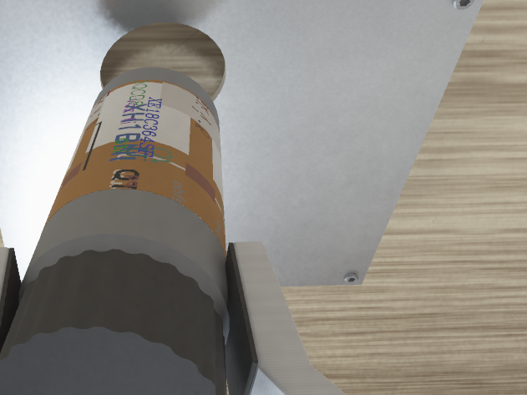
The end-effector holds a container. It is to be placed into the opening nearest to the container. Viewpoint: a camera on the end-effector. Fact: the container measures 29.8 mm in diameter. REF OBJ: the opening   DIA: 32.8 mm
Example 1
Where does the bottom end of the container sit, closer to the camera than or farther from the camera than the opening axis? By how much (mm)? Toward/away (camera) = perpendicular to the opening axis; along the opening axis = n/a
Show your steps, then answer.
Leading end at (154, 122), opening at (163, 76)
Gap along the axis ≈ 17.2 mm
Pushed straight in, it lands at (150, 78)
Its miss has a component of 0.1 px farther from the camera
Scale that way ≈ 3.07 px/mm
Offset = 0.1 / 3.07 = 0.0 mm
Final answer: 0.0 mm
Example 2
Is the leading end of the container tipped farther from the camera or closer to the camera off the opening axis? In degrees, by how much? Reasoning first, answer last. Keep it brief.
If it were straight, the container would be seen about 42° from end-on
It's seen about 29° from end-on
Its rear end leans 42 - 29 = 13° closer to the camera, so its leading end points farther from the camera
Final answer: farther, 13 deg
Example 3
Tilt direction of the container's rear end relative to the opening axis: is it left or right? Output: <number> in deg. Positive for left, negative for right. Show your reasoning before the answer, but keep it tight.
Leading end at (154, 122)
50 mm back along its center line: (128, 279)
If it were straight, that would be at (174, 327)
The difference has a component of 38.7 px left
At about 6.36 px/mm, that's 38.7 / 6.36 = 6.1 mm
Its rear end leans asin(6.1 / 50) = 7° that way, so its leading end points right
Final answer: +7
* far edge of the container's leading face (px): (158, 168)
